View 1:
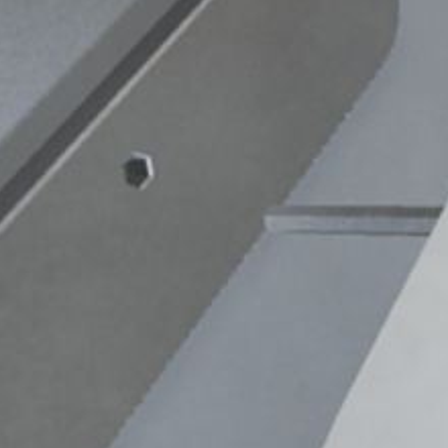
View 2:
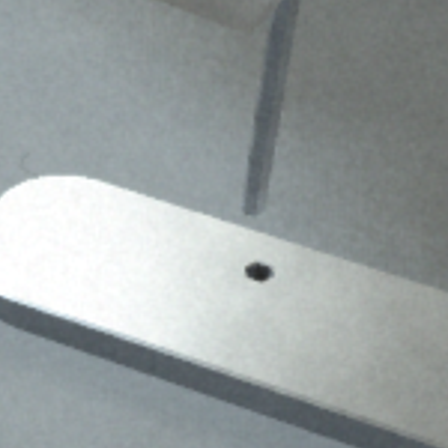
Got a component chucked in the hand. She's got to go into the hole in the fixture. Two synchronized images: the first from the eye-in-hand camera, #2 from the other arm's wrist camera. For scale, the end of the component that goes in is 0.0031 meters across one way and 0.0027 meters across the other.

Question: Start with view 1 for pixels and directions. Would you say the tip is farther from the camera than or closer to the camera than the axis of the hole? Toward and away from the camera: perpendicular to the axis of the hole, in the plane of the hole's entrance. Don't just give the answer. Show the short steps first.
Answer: View 1: tip at (272, 218), hole at (138, 170)
View 2: tip at (252, 209), hole at (259, 271)
Let g be the gap along the axis, d the offset away from view 1's camera, and s the offset downward in view 1
s ≈ 5.3 mm
In view 1 it looks 13.7 mm out along the axis: 0.65 g + 0.76 d - 0.02 s = 13.7
In view 2 it looks 7.4 mm out along the axis: 0.74 g - 0.58 d - 0.34 s = 7.4
Solving: g = 16.0 mm, d = 4.5 mm
=> farther
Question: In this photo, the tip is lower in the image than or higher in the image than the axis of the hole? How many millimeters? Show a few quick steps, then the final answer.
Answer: Tip at (272, 218), hole at (138, 170)
Gap along the axis ≈ 16.0 mm
Pushed straight in, it lands at (169, 217)
Its miss has a component of 46.4 px down in the image
Scale that way ≈ 8.81 px/mm
Offset = 46.4 / 8.81 = 5.3 mm
=> lower, 5.3 mm
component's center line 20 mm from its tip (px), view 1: (419, 221)
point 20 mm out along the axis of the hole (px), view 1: (269, 169)
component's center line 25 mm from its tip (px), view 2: (279, 38)
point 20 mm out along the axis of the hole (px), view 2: (280, 152)
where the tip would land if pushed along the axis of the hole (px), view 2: (237, 302)
